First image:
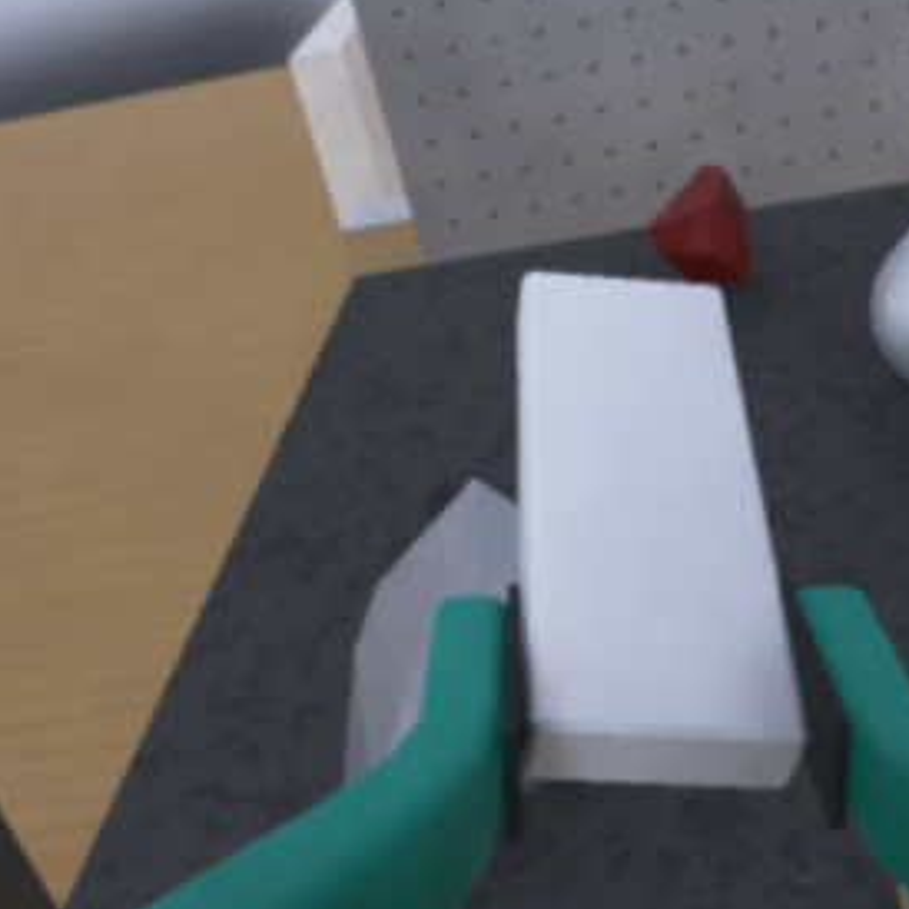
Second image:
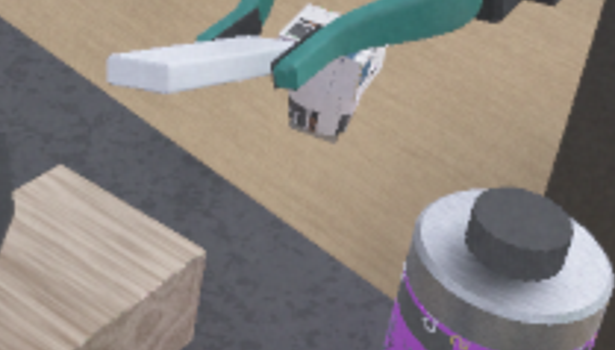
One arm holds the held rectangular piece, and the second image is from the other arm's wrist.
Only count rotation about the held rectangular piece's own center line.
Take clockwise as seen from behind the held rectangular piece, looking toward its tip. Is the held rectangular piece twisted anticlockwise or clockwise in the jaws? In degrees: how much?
7 deg clockwise
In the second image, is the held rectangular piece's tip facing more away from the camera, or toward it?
Toward
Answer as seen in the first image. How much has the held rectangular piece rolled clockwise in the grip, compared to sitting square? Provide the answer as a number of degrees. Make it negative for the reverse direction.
7
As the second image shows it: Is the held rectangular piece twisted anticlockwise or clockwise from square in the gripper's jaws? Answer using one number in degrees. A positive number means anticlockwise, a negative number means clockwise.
7
